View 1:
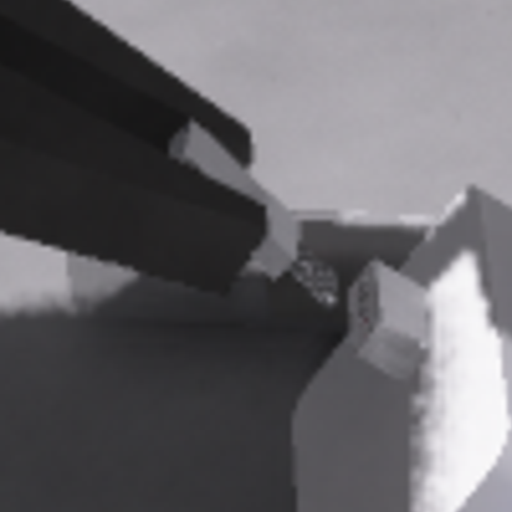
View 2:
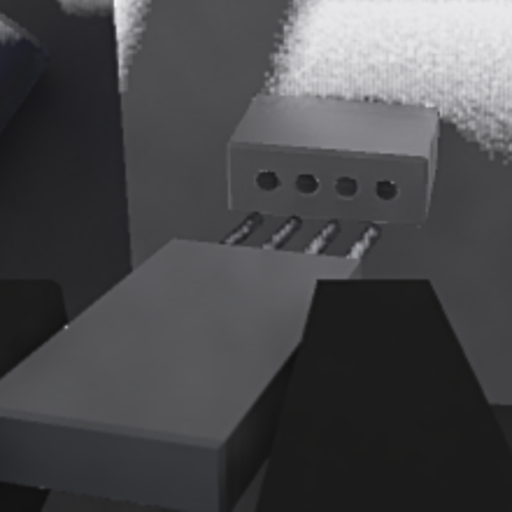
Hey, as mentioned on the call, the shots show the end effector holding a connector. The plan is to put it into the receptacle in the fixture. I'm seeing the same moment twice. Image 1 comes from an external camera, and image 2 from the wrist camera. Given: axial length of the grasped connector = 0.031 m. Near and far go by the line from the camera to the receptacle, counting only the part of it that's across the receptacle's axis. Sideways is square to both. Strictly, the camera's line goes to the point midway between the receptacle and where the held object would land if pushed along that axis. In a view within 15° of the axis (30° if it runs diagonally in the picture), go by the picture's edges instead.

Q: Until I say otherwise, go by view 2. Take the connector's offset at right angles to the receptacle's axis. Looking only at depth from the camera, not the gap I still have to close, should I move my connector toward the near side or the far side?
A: Toward the near side.
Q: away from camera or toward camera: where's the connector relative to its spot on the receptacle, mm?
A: away from camera, 1.0 mm
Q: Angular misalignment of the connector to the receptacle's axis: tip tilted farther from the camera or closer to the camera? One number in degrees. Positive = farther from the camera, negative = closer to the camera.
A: 7
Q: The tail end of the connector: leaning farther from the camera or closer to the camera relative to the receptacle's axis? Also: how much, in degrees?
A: 7 degrees closer
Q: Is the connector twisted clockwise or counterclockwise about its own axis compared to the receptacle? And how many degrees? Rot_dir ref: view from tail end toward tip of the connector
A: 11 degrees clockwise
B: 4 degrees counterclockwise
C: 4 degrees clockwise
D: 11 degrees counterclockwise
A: B
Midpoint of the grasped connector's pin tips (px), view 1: (334, 295)
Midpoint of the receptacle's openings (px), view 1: (362, 305)
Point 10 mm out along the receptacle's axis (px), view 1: (305, 272)
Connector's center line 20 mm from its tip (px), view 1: (235, 201)
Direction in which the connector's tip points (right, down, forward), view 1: [0.66, 0.63, 0.41]
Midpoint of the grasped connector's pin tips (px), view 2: (314, 225)
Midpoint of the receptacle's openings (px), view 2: (326, 186)
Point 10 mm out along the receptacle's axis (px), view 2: (299, 257)
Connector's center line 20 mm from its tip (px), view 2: (197, 351)
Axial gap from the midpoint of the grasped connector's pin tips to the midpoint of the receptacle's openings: 4.3 mm
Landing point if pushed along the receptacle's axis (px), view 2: (325, 196)
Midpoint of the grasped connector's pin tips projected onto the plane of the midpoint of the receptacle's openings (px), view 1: (358, 309)
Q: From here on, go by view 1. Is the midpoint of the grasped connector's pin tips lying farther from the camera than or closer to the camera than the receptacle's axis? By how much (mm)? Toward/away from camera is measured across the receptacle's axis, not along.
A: 0.5 mm farther
